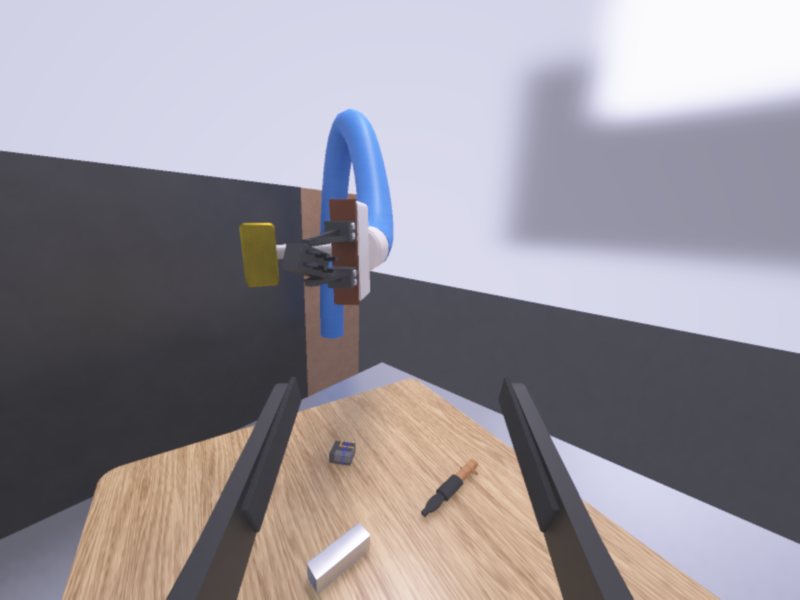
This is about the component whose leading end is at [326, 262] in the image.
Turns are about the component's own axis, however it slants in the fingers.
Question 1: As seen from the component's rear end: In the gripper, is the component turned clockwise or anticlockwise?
Anticlockwise
